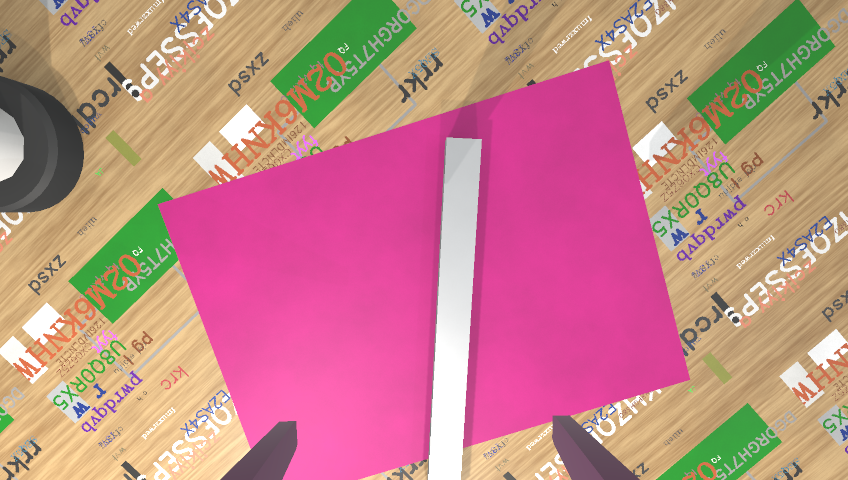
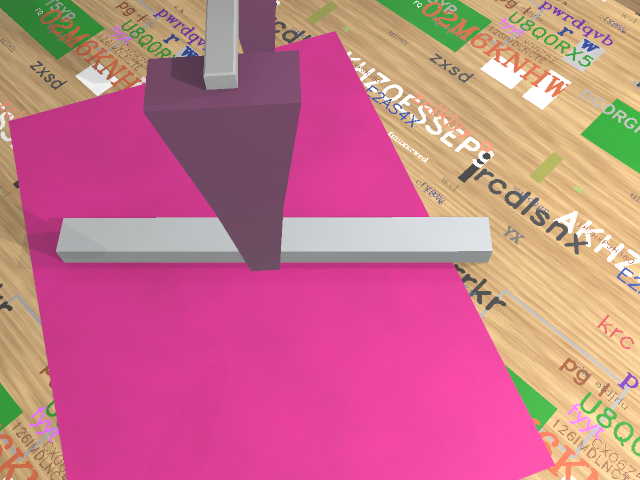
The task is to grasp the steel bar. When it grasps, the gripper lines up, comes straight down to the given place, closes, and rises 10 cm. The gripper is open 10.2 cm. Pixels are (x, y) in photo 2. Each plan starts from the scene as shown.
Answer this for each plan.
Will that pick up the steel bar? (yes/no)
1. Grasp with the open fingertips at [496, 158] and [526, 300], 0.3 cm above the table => no
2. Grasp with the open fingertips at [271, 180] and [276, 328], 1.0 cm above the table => yes
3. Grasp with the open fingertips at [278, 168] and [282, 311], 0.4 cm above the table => yes
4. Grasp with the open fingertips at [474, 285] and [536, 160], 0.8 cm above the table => no
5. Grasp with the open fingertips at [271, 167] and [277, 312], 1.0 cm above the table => yes
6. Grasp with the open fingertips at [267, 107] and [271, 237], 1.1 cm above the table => no
